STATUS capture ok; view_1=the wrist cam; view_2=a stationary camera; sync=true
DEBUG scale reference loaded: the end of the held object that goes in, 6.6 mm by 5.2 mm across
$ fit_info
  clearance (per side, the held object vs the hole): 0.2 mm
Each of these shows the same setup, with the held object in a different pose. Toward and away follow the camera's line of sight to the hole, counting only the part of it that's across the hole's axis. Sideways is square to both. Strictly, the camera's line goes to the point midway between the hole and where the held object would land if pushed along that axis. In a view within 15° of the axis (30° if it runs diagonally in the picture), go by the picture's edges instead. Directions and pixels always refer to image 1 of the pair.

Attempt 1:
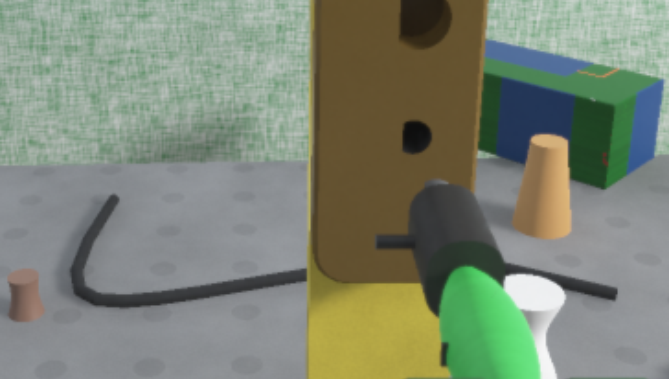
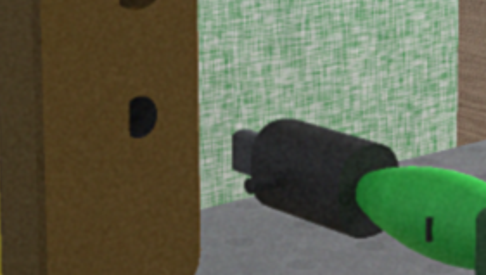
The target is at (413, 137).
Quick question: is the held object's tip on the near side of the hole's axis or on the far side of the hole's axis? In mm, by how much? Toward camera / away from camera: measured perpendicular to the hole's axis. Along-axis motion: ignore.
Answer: 0 mm
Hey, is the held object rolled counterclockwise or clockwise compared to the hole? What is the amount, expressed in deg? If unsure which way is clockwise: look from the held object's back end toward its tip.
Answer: 0°
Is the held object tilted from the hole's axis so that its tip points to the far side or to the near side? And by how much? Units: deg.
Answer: 0°
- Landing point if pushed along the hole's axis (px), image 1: (413, 137)

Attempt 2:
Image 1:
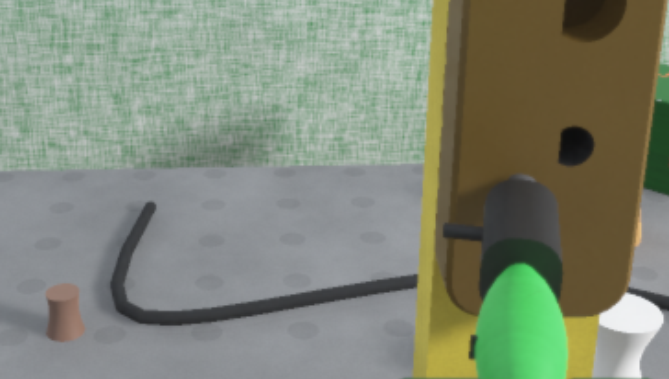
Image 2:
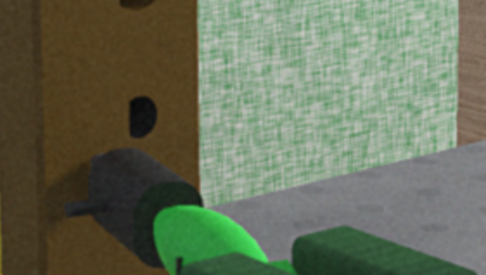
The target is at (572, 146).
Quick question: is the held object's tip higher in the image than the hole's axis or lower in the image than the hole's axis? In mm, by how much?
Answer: Lower, 8 mm
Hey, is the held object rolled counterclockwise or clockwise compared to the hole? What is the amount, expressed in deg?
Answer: 0°
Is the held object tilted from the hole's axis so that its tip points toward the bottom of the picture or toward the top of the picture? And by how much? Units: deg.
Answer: Up, 2°
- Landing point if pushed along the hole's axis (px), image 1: (519, 189)
